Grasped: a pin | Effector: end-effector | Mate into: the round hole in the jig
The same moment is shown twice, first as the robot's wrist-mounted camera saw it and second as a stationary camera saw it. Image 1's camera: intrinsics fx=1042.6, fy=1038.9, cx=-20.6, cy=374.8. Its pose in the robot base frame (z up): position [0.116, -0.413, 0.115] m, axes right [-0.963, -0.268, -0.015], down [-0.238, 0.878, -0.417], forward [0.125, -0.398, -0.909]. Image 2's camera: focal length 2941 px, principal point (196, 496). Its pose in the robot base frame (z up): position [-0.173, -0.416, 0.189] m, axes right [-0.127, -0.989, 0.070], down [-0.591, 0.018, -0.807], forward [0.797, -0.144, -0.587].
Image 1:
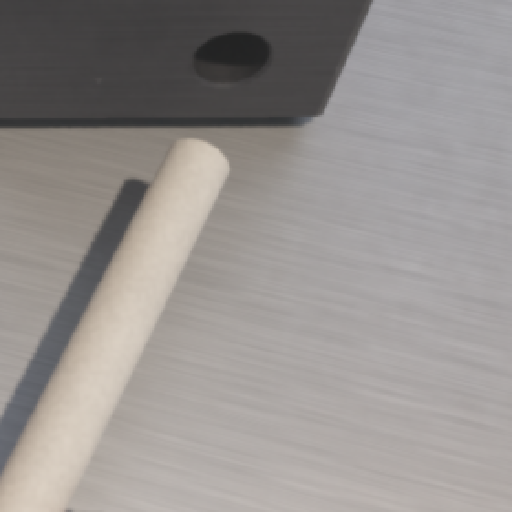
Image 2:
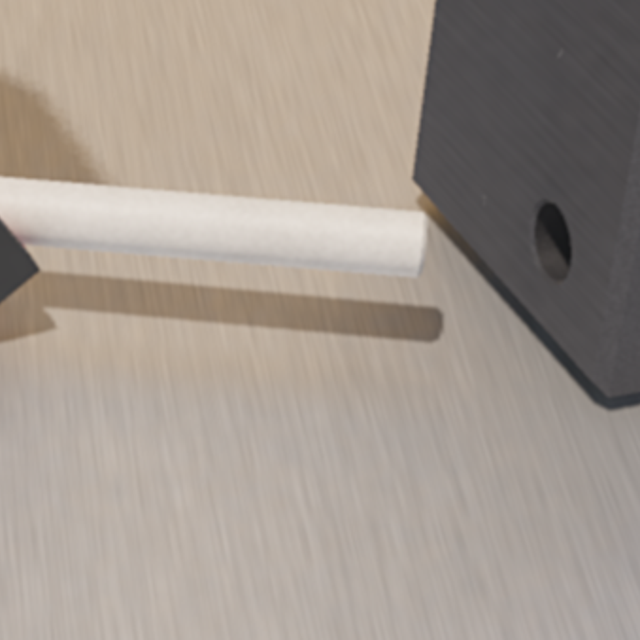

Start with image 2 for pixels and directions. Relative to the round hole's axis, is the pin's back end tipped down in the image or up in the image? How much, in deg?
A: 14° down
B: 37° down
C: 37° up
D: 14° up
D
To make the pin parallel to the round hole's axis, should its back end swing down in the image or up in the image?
down
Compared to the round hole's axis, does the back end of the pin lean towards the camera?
no
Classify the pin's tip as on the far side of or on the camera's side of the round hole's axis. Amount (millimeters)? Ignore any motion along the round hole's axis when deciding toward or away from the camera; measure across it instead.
far side, 4 mm
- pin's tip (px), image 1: (199, 158)
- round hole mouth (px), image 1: (231, 61)
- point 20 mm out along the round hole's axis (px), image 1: (247, 197)
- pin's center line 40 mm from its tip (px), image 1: (57, 443)
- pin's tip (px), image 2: (424, 245)
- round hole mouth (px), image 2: (550, 242)
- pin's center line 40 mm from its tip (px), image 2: (81, 216)
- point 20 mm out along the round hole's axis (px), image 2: (395, 267)
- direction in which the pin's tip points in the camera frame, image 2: [1.00, 0.08, -0.02]
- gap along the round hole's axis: 14 mm
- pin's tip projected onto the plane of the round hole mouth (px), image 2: (529, 228)
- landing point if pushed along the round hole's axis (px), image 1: (190, 66)
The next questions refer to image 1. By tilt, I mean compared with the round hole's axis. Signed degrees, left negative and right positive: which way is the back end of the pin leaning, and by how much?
-26°
